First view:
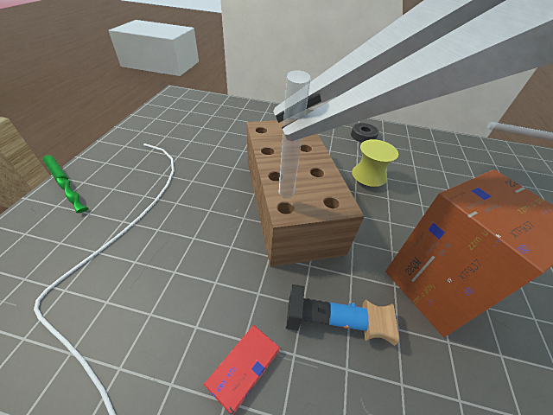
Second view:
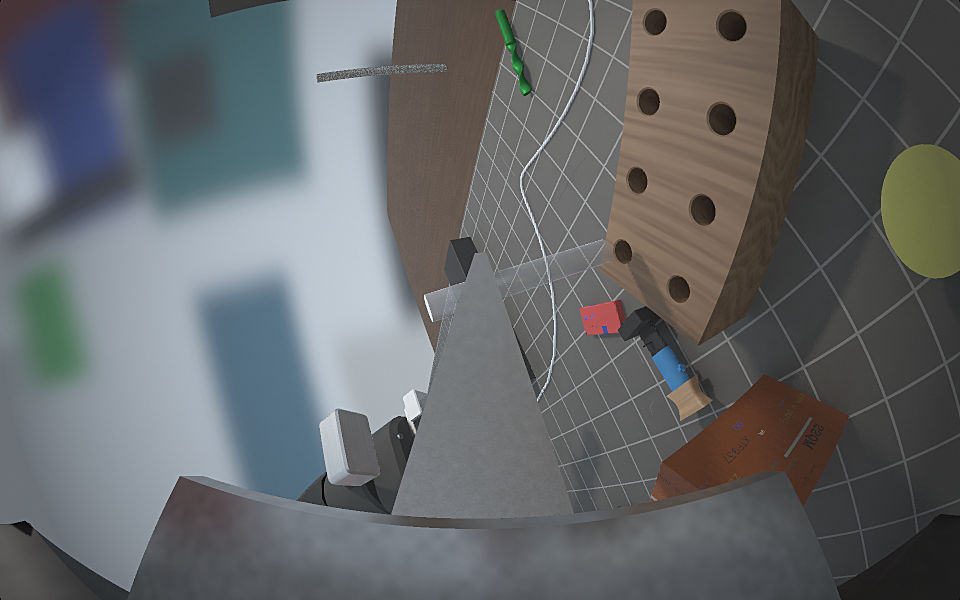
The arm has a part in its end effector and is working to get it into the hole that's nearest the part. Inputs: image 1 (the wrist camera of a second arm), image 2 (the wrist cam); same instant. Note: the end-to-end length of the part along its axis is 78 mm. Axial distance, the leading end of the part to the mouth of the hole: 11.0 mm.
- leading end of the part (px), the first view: [286, 193]
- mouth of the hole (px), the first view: [285, 207]
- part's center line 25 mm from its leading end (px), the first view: [289, 166]
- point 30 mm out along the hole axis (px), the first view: [289, 173]
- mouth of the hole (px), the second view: [622, 252]
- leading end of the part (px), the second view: [606, 250]
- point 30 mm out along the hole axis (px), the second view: [570, 263]
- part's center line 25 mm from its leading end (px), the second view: [557, 266]
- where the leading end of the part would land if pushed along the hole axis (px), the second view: [623, 247]
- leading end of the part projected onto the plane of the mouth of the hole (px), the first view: [284, 204]
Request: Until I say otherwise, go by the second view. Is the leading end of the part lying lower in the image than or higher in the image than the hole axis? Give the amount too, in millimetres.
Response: 2.2 mm higher
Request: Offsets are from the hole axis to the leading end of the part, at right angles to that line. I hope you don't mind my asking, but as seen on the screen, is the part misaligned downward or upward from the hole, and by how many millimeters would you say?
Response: Upward, 2.2 mm
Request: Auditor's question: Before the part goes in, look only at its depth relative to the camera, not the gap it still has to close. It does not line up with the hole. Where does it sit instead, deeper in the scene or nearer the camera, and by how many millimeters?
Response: Nearer the camera, 1.7 mm
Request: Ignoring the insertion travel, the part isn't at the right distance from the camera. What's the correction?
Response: Move it farther from the camera.
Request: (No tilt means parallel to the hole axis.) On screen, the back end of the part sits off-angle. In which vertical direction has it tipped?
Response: Down
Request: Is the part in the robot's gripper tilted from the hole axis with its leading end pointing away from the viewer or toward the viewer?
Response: toward
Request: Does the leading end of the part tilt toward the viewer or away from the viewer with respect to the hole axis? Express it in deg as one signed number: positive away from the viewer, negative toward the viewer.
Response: -6
